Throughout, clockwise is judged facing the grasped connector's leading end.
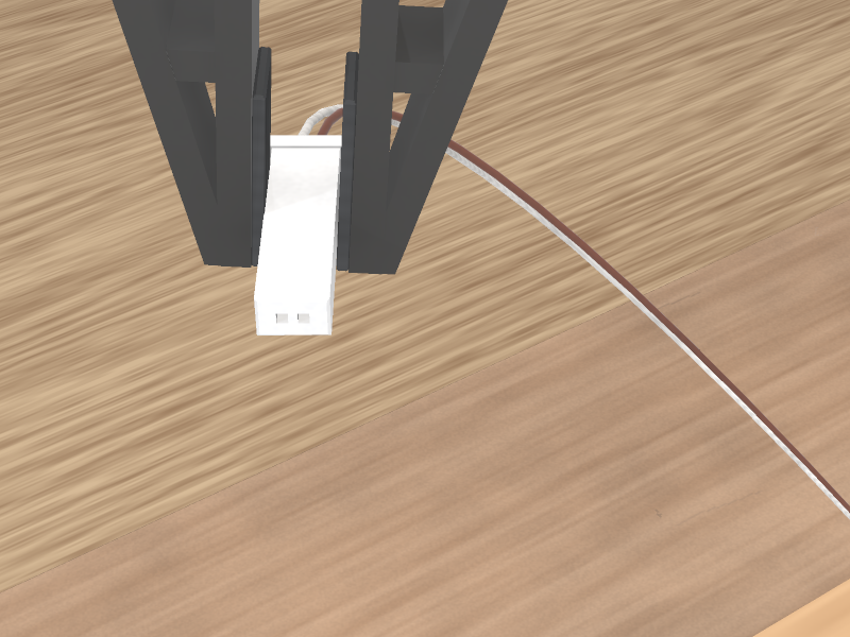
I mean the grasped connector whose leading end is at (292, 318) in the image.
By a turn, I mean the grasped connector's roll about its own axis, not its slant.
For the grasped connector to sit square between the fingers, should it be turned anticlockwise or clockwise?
clockwise
